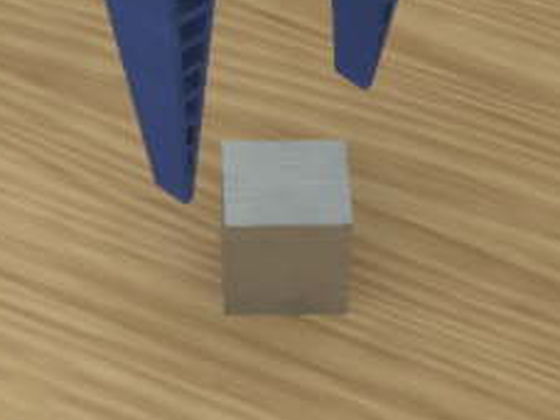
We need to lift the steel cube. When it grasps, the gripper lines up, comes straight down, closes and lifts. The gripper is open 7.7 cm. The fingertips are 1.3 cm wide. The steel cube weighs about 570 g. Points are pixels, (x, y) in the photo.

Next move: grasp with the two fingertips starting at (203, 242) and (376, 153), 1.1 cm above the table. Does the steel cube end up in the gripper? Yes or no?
No
